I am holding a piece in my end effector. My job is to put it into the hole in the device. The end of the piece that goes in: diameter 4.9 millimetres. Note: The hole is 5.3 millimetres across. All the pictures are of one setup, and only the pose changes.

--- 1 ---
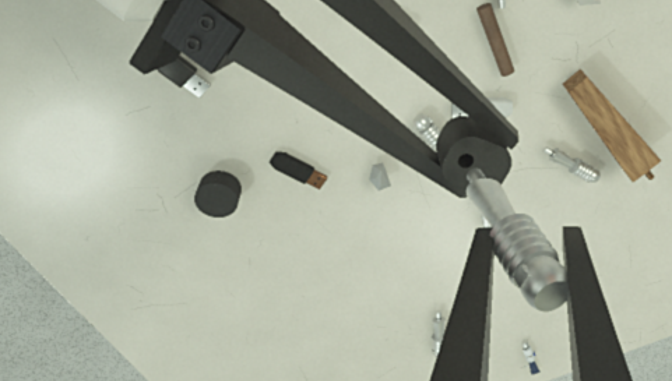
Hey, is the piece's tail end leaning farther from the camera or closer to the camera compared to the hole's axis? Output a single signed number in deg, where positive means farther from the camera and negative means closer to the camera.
6
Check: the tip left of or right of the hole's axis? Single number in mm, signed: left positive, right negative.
-1
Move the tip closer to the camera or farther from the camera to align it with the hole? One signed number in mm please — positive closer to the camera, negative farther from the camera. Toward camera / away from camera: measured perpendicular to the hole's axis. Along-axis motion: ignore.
1

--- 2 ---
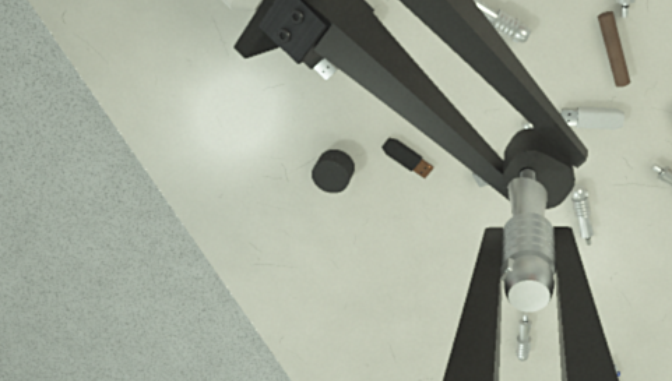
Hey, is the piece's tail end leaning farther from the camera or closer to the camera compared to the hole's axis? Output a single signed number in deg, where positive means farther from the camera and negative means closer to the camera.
0
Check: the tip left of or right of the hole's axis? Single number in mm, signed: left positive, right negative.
0
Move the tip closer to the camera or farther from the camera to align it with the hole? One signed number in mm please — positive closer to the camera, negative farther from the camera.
0

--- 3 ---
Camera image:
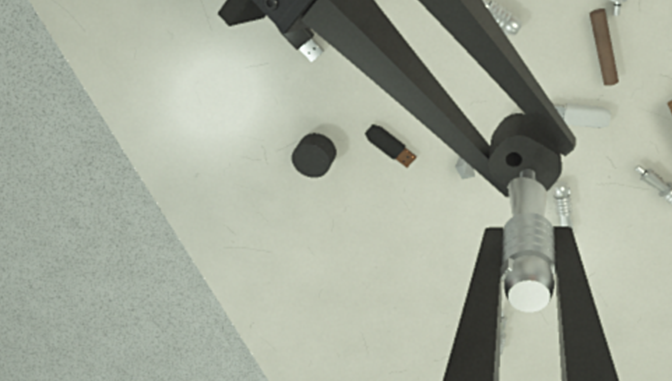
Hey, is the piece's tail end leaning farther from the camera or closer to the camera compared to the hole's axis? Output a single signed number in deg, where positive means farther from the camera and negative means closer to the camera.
0
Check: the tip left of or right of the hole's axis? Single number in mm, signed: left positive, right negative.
-4
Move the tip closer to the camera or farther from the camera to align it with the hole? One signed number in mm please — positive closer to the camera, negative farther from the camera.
5

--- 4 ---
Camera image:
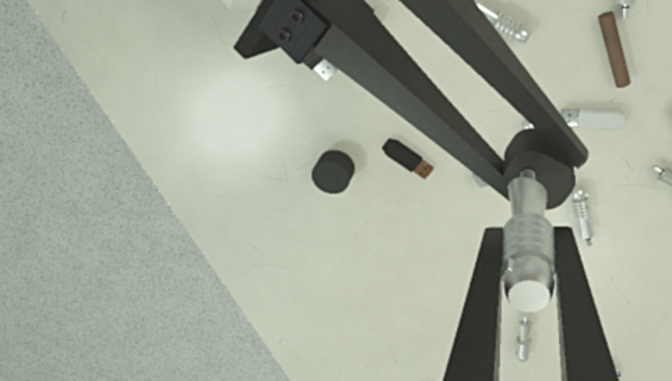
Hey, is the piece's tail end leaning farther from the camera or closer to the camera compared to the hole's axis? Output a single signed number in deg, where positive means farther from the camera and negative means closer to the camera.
0
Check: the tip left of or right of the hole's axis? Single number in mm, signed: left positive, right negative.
0
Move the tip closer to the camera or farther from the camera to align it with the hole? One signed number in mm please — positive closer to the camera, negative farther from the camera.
0

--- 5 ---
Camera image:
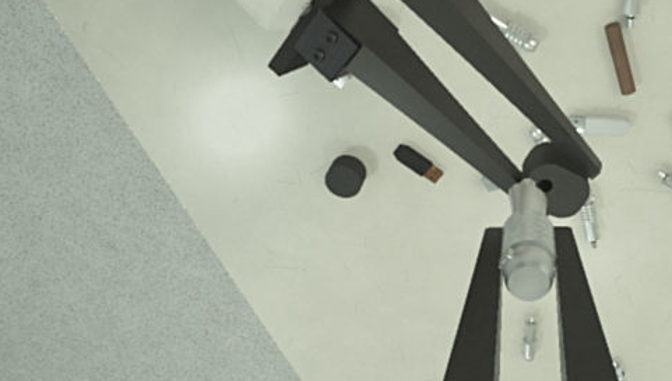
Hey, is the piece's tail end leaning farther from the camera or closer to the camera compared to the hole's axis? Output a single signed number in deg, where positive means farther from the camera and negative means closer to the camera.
-7
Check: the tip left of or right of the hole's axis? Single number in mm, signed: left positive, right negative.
6
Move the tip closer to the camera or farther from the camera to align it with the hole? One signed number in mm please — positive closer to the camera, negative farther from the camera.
-6

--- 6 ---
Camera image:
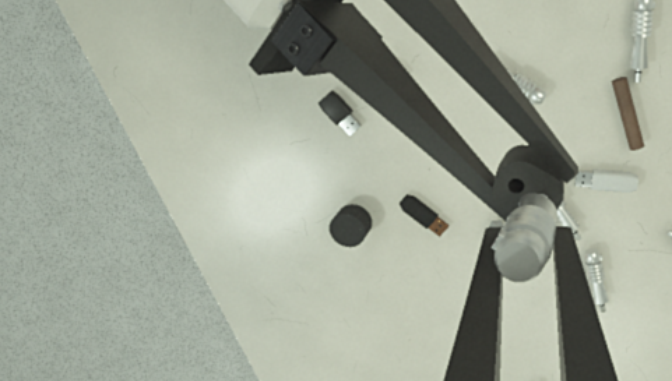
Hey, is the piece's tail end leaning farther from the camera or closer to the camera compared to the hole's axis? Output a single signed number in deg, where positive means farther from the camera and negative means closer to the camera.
-9
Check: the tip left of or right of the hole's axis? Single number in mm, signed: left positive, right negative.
-9
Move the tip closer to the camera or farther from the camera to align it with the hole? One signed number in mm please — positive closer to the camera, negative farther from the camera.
4

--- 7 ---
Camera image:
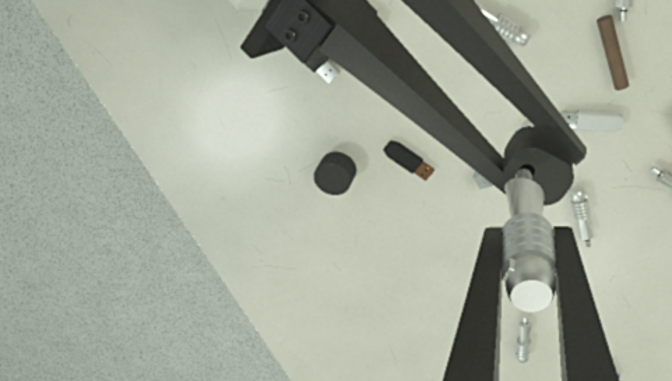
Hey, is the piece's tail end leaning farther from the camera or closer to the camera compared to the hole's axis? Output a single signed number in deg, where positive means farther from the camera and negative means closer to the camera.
0
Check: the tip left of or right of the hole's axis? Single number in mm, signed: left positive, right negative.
1
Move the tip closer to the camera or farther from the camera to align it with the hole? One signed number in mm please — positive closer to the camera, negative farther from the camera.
-1

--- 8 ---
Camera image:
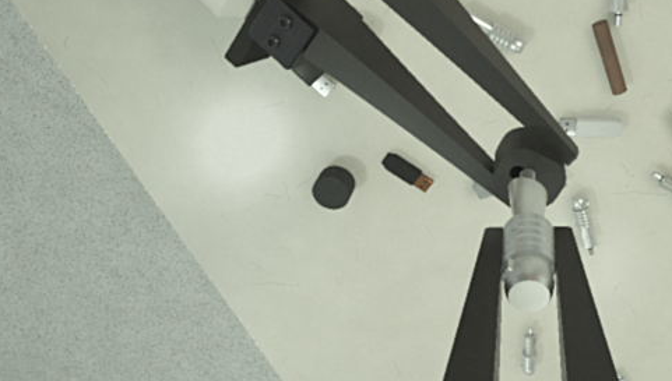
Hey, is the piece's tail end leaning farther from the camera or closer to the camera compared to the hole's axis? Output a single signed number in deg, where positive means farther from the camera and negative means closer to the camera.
2
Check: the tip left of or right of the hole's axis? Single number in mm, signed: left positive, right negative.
-3
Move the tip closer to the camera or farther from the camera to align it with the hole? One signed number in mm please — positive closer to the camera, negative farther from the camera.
1
